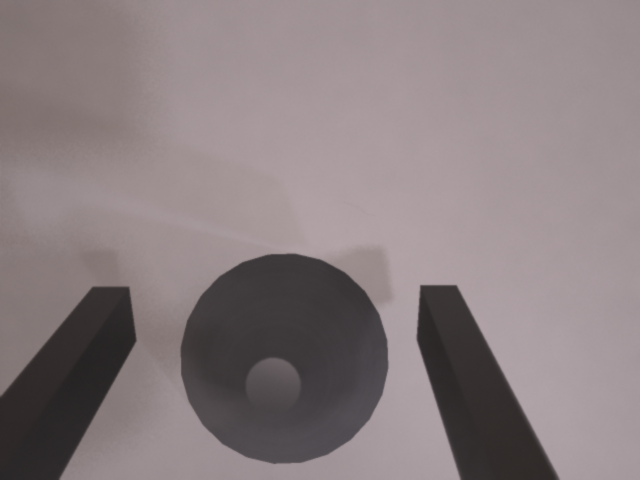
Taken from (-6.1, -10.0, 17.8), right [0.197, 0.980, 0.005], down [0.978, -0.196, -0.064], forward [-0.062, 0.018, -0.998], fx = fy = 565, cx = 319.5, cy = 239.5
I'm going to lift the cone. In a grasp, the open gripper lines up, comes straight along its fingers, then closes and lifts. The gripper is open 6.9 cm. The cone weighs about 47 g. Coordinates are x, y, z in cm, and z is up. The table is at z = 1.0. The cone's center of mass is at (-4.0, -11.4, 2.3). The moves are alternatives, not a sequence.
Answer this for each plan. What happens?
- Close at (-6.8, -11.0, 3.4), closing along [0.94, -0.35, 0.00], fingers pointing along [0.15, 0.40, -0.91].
A finger hits the cone on the way in.
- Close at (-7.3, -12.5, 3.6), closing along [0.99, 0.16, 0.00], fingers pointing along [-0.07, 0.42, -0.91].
A finger hits the cone on the way in.
